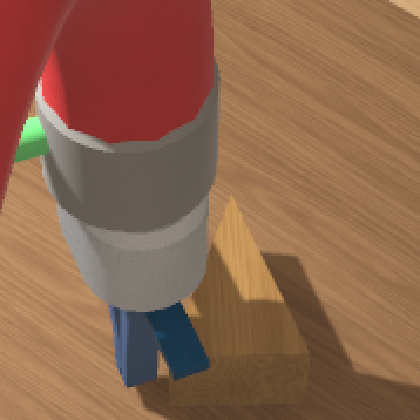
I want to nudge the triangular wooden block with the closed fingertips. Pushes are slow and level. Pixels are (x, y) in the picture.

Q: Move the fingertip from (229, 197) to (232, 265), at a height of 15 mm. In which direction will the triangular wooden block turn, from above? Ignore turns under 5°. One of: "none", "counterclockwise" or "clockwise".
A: none
